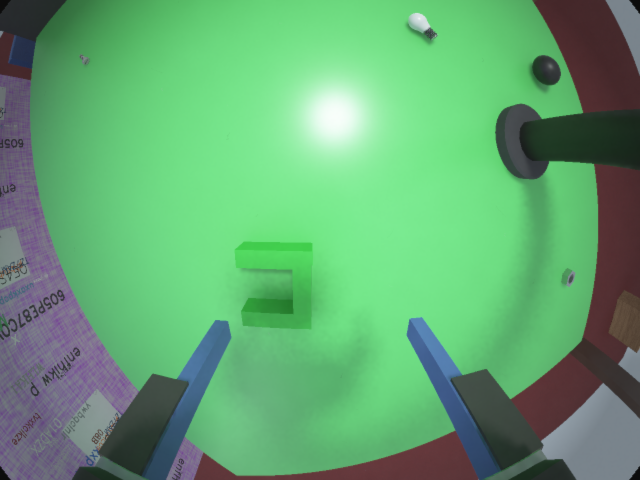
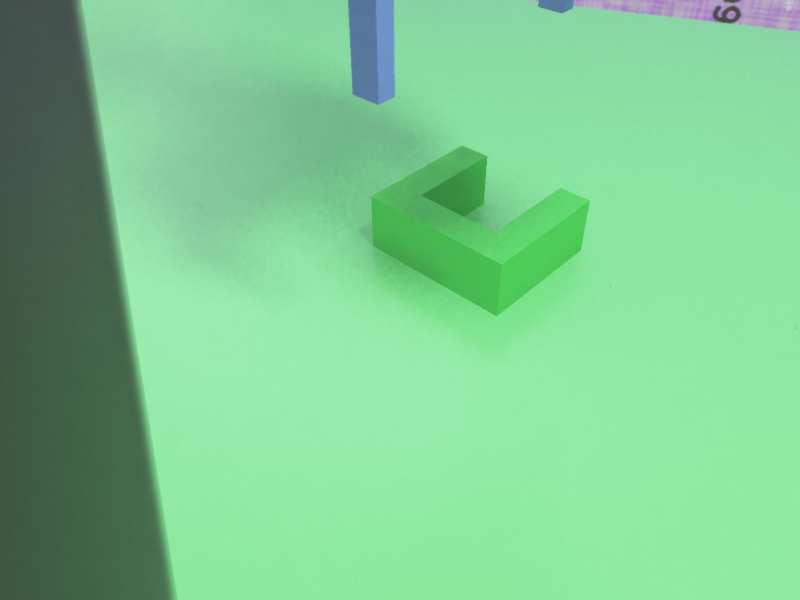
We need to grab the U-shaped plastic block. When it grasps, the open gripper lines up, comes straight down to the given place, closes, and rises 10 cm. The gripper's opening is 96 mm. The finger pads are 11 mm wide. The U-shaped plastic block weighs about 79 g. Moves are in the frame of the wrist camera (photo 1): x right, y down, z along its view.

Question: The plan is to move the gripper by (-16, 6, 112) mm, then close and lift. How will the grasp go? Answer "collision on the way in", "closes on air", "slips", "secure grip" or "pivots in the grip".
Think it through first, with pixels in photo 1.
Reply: Open fingertips: (254, 294) and (352, 294)
Their height above the table: 13 mm
Way in: clear.
The fingers overlap it by 16 mm from their tips.
Width at the pads: 16 mm
Once gripped, the pads press on it head-on.
Weight: about 79 g
Center of mass: (282, 285), 22 mm horizontally from the middle of where it's gripped
The pads can hold that.
Answer: secure grip
